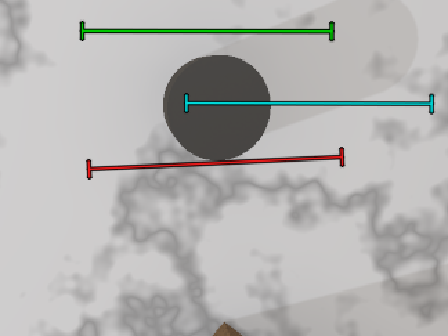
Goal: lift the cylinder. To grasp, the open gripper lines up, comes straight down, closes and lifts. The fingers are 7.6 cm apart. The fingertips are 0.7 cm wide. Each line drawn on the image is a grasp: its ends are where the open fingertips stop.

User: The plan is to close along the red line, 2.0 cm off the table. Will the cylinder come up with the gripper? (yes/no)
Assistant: no
